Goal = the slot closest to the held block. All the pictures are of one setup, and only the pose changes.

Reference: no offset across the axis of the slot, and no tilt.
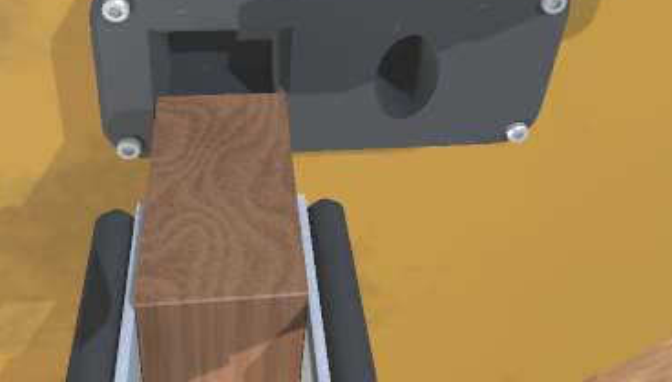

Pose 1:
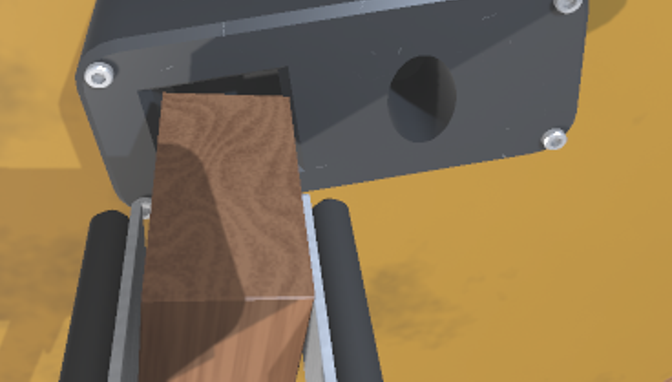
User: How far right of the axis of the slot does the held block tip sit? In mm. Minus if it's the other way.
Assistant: -0.7
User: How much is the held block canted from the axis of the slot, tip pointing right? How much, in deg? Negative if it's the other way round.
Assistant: 0.0
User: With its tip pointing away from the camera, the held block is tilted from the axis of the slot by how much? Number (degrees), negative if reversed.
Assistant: 0.0
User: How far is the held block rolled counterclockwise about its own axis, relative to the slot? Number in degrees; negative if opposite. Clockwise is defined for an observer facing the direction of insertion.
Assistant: -14.4
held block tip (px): (221, 139)
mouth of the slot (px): (225, 133)
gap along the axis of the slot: 5.5 mm

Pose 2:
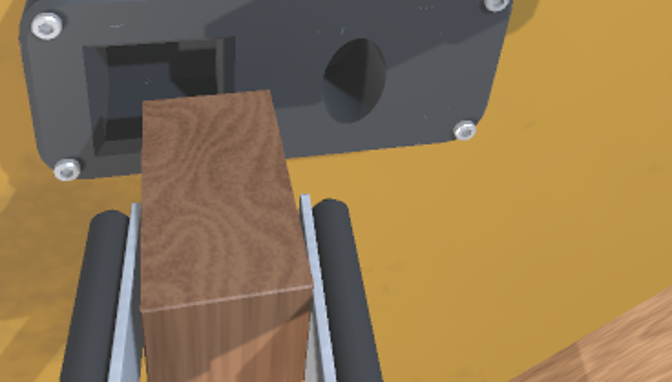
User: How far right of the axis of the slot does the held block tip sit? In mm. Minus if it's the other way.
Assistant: 7.7
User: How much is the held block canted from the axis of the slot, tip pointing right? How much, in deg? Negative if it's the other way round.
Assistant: 0.0
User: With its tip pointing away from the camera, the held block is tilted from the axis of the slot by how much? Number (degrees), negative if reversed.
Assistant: 0.0
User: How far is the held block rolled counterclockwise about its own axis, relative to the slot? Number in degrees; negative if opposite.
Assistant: 0.7
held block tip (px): (208, 140)
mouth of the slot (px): (163, 98)
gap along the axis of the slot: 11.9 mm

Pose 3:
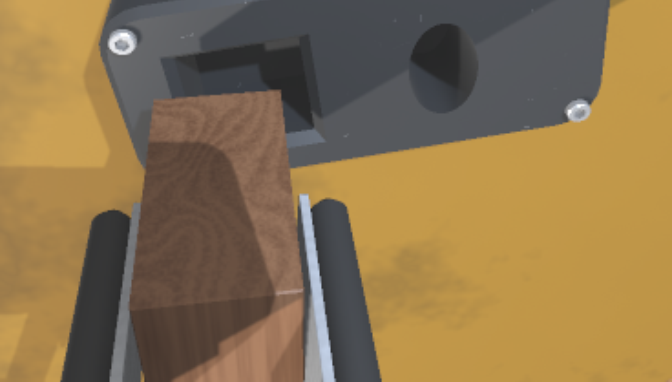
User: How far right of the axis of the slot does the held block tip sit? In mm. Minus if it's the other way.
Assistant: -4.7
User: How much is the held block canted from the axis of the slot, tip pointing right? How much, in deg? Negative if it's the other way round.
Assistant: -1.5
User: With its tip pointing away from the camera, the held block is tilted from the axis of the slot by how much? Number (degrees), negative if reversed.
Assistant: 0.2
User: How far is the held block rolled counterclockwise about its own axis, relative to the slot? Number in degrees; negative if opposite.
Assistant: -7.3
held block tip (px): (221, 139)
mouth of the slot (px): (247, 101)
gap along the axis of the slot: 8.8 mm

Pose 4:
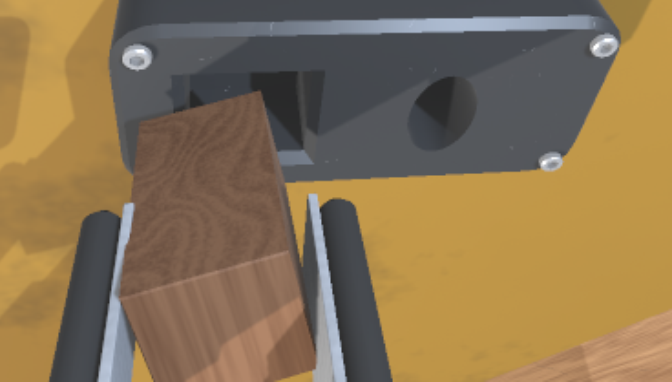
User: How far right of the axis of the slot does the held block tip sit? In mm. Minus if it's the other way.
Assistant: -6.1
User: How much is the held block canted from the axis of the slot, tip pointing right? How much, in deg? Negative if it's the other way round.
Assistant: -2.5
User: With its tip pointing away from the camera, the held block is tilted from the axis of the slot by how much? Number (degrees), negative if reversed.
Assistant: 16.4
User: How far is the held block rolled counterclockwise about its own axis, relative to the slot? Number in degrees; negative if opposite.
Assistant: 13.4
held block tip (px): (215, 154)
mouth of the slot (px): (247, 122)
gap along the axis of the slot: 6.2 mm

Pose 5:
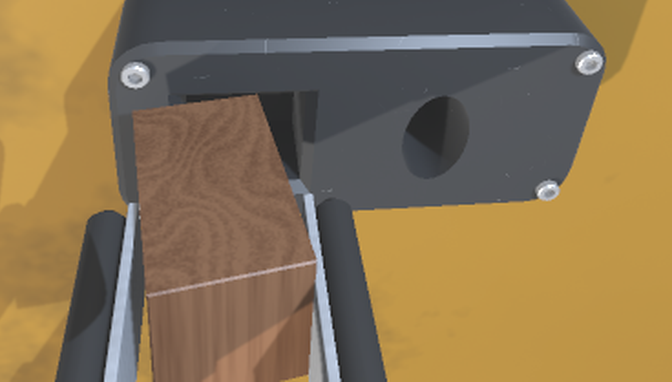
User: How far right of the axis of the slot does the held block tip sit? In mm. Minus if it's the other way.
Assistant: -8.5
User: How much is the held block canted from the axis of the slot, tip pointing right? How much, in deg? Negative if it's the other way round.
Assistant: -9.0
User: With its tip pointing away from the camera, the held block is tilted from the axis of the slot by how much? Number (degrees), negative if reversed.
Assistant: 6.4
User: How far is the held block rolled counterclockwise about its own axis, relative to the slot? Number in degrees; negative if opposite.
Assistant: 0.0
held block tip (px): (197, 151)
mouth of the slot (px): (243, 147)
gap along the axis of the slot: 5.2 mm

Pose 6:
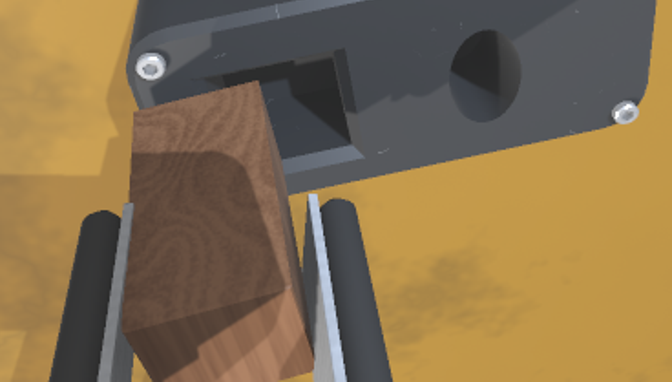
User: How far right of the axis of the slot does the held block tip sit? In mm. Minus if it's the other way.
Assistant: -12.9
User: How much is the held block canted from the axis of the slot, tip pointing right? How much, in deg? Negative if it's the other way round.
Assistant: -3.5
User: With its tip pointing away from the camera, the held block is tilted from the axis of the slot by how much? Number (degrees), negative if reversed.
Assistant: -2.5
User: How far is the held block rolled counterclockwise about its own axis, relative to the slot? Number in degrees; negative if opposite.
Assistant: 0.3
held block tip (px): (211, 137)
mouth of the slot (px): (282, 121)
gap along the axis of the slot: 1.9 mm

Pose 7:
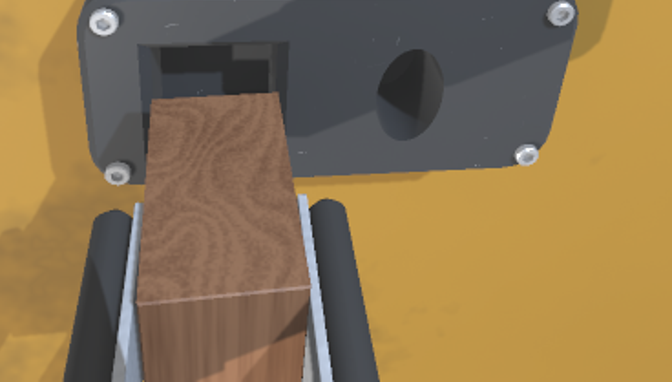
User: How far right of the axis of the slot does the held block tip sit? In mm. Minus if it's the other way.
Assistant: 0.2
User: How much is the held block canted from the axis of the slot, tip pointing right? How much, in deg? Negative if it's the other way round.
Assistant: -2.1
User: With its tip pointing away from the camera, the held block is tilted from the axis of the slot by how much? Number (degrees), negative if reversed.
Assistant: -2.5
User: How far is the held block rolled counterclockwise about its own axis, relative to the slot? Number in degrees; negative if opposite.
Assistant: 0.0
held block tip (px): (216, 141)
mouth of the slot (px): (215, 103)
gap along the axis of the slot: 8.5 mm
